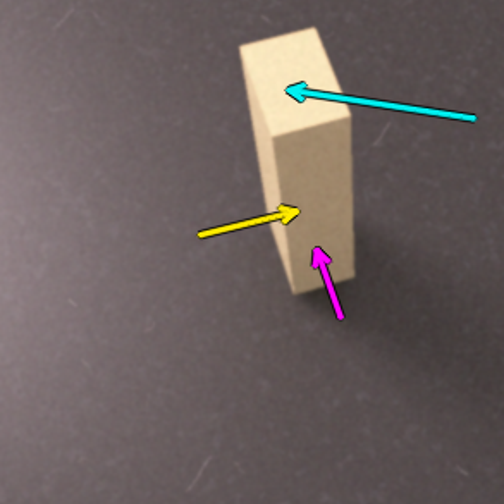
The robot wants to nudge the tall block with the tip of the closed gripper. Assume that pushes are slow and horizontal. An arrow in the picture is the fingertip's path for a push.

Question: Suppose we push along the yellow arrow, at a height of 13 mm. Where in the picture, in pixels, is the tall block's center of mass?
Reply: [303, 174]

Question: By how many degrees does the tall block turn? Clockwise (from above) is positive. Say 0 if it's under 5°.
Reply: 35
